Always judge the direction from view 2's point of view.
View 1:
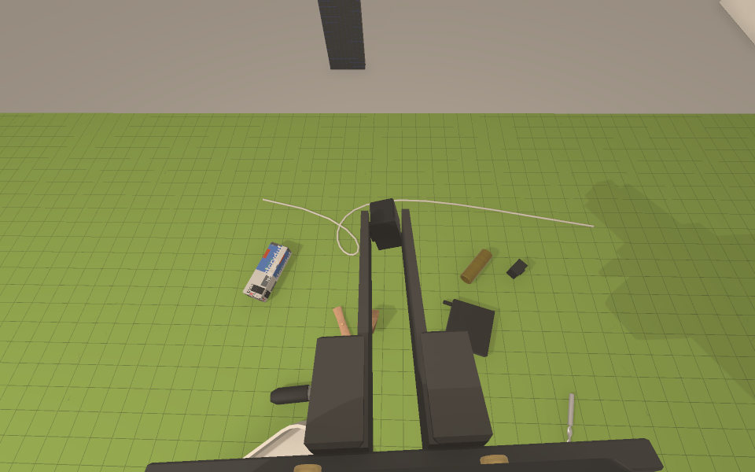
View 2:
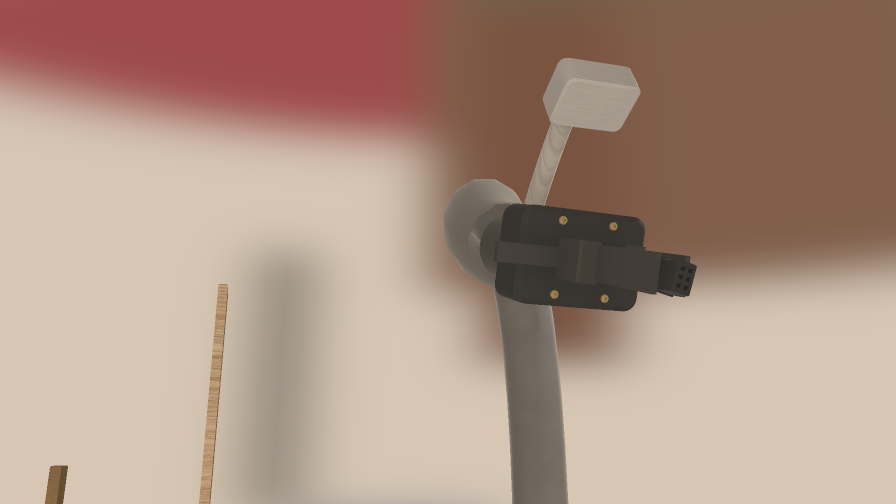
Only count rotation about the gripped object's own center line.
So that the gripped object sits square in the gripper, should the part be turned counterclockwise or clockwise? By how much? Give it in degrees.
12° counterclockwise
